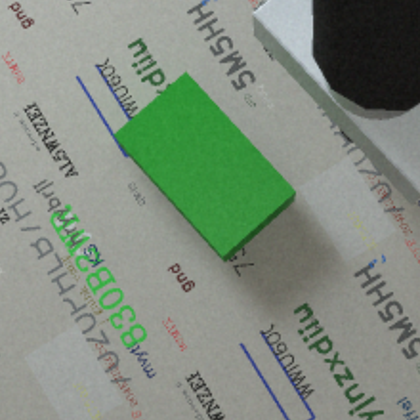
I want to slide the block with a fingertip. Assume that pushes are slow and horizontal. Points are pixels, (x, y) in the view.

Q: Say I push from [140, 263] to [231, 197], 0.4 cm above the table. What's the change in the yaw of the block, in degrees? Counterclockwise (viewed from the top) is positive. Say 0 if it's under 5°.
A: 21
